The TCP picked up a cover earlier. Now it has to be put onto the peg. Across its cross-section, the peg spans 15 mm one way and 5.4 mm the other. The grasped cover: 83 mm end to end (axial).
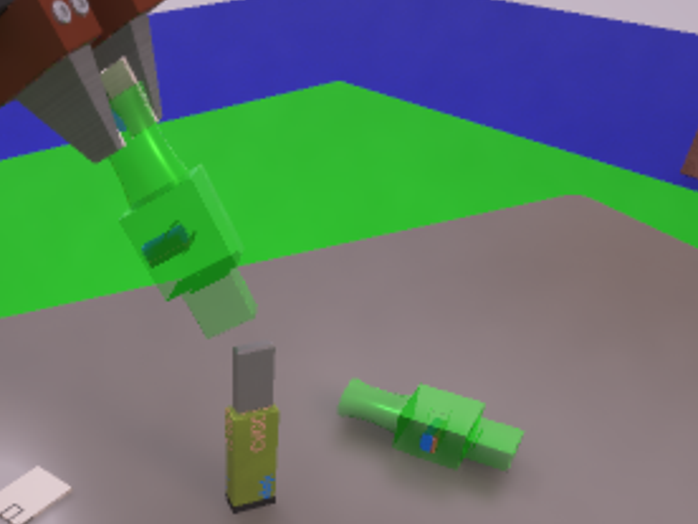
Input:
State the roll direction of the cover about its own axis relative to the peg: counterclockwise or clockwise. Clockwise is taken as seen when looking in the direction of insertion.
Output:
clockwise

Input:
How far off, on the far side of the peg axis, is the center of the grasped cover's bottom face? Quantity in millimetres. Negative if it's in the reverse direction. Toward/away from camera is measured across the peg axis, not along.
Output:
6.2

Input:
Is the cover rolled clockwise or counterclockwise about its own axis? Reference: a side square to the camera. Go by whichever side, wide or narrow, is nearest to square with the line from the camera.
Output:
clockwise

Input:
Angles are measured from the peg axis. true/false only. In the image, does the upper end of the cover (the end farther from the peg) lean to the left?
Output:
true

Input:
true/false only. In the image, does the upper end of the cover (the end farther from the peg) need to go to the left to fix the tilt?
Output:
false

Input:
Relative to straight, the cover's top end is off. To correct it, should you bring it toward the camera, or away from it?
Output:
toward

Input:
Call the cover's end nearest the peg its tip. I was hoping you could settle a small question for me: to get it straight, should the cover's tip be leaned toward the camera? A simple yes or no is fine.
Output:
No

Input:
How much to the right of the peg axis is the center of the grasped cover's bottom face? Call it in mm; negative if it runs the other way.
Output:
-7.9

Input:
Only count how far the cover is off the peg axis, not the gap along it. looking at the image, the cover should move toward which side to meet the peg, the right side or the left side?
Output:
the right side

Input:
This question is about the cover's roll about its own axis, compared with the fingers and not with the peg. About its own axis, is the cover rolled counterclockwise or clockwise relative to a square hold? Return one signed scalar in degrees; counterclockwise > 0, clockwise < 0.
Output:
23

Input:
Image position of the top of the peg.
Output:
(253, 345)

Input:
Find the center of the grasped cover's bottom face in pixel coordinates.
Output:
(232, 323)

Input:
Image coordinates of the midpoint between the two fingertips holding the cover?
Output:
(129, 141)

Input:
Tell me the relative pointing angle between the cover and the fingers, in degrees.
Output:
0°

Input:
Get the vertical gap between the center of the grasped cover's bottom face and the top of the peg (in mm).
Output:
5.4 mm

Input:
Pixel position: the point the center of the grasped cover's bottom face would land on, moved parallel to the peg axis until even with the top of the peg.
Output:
(232, 336)

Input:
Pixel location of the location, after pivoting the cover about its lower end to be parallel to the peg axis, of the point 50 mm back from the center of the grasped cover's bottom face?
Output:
(232, 185)

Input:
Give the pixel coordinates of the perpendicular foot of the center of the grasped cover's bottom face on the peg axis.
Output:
(254, 332)

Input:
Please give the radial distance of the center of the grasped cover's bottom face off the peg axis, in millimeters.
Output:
10.0 mm
